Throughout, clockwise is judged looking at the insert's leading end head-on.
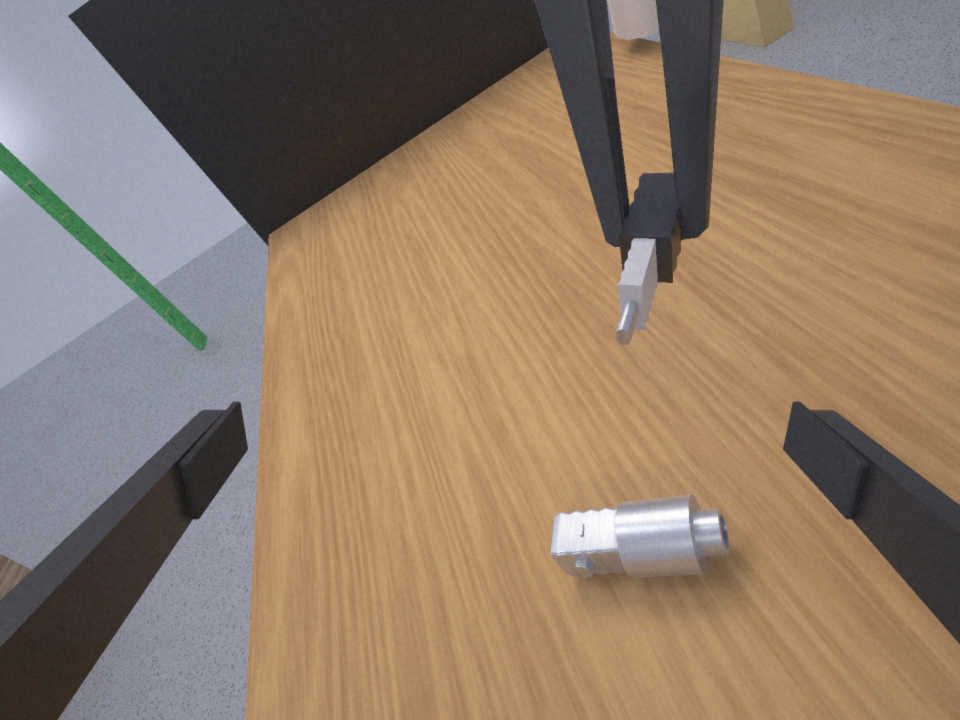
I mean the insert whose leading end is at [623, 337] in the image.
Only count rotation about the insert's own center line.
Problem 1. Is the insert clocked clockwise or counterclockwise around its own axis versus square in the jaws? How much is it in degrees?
clockwise, 10°
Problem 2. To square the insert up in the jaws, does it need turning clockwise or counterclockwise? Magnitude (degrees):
counterclockwise, 10°
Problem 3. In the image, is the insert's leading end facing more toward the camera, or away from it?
toward
